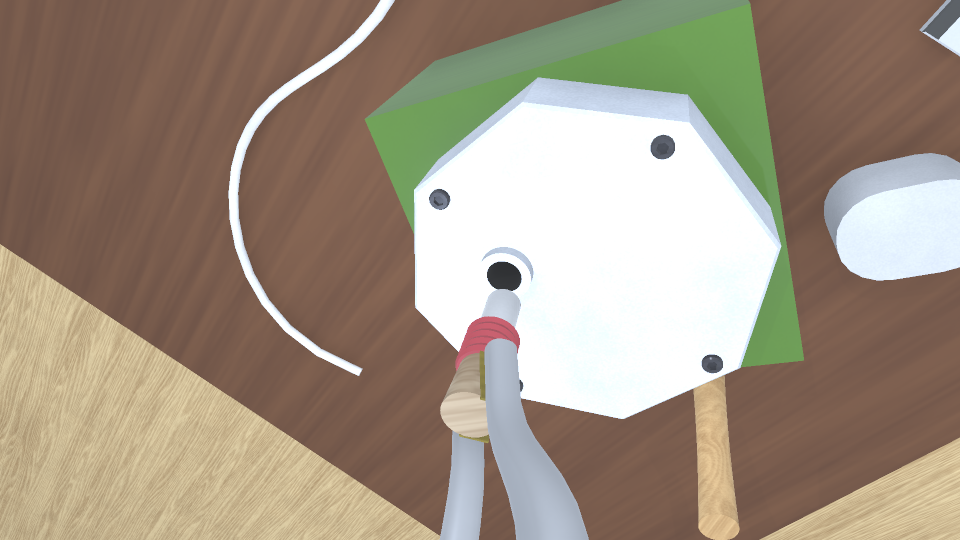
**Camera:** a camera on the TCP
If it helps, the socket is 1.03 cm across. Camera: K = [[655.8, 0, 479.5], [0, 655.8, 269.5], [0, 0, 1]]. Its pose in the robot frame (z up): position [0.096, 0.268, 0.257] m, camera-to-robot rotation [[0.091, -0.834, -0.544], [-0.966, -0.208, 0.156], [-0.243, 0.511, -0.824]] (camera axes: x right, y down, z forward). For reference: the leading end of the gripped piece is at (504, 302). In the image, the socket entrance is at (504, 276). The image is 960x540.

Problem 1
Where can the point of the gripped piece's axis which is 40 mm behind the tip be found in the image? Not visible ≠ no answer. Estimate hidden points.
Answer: (473, 400)

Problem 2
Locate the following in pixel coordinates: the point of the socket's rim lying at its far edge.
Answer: (498, 290)

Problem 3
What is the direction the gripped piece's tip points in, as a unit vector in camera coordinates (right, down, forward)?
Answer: [0.20, -0.50, 0.84]

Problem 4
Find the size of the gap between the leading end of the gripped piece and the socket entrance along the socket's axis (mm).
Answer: 11.3 mm

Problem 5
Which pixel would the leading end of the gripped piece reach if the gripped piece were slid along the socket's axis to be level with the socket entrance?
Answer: (512, 281)

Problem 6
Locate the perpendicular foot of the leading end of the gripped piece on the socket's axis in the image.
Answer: (495, 298)

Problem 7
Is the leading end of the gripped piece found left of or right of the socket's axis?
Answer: Right

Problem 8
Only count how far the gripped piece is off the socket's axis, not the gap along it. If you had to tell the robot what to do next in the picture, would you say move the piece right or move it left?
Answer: I'd say move it left.

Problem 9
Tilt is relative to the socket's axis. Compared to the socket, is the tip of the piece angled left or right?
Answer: Left.

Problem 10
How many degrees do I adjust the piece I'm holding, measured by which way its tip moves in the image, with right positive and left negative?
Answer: 2°

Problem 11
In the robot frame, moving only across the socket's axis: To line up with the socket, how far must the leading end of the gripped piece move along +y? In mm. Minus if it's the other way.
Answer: +2.6

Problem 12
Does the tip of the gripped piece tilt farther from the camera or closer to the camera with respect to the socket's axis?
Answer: Farther

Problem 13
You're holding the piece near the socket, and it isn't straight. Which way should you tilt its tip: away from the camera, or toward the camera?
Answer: toward

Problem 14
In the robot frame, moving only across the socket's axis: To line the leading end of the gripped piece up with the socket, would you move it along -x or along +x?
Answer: +x

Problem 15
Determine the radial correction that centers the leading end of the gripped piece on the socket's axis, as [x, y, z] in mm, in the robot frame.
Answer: [0.8, 2.6, 0.0]

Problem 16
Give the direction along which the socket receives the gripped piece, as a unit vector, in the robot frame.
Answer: [0.00, 0.00, -1.00]

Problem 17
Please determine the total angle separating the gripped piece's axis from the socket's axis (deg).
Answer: 3 deg
